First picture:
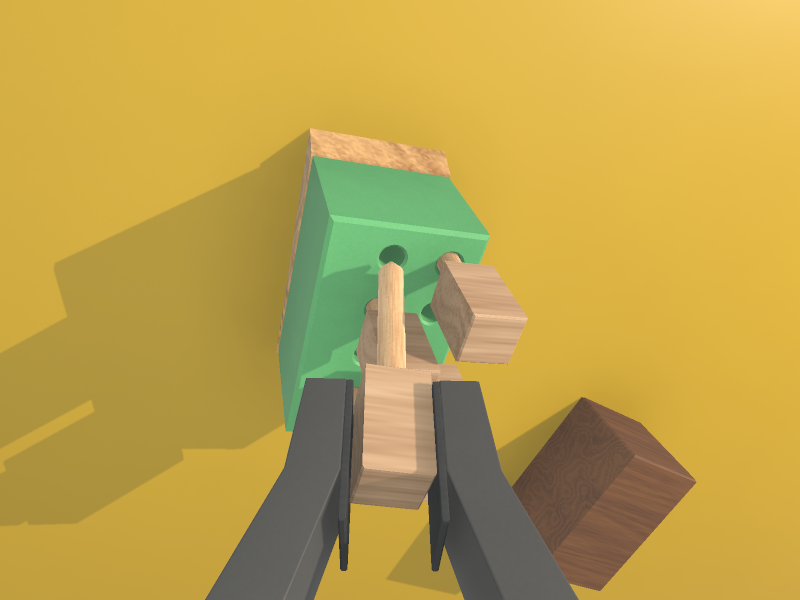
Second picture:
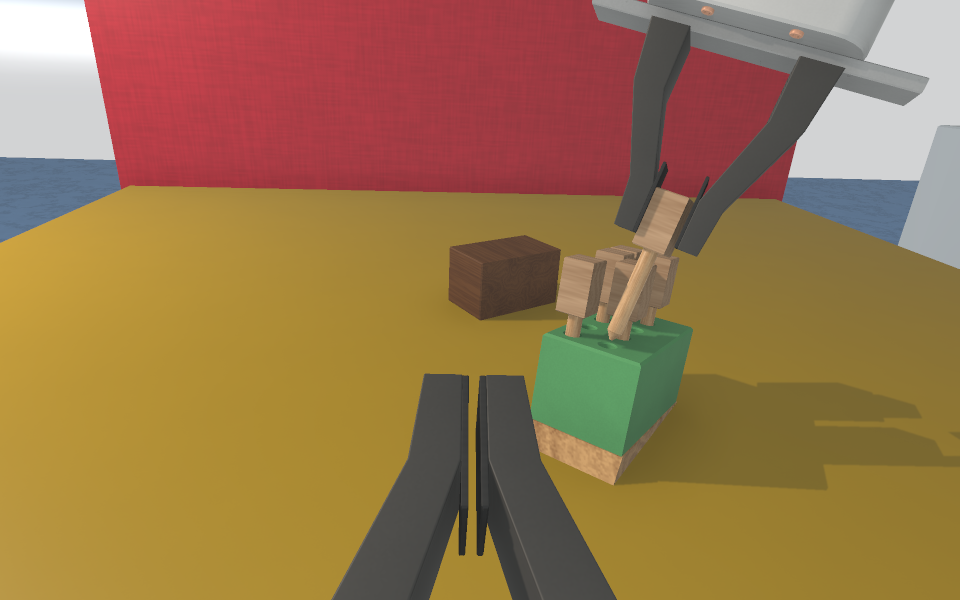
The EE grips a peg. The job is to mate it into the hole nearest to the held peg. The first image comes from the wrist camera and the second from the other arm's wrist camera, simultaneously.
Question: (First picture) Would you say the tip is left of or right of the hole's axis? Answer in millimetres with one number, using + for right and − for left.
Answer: -0.9
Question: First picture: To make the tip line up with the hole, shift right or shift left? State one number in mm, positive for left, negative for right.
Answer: -0.9
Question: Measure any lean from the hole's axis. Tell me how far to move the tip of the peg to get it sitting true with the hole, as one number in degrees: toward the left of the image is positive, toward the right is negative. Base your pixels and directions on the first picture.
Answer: 14°
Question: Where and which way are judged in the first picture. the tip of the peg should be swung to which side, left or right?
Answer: left
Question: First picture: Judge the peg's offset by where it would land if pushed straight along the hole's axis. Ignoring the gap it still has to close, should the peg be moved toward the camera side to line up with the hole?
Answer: No
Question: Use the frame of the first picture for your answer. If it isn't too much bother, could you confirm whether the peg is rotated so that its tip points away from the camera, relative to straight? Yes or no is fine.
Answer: No
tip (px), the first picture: (391, 263)
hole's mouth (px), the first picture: (392, 258)
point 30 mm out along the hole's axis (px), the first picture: (417, 319)
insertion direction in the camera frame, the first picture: [-0.22, -0.56, 0.80]
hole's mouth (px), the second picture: (607, 345)
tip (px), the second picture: (610, 339)
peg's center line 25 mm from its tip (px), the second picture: (633, 289)
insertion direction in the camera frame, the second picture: [-0.12, 0.95, 0.27]
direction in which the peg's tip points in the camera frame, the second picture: [-0.36, 0.91, 0.19]
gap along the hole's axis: 3.1 mm
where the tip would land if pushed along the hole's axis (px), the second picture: (609, 346)
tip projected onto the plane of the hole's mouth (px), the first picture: (388, 258)
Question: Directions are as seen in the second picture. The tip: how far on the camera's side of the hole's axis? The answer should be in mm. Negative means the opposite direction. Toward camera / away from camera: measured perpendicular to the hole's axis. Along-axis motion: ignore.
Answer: 0.5
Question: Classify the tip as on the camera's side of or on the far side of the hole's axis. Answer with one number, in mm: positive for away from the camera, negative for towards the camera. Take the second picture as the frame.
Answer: -0.5
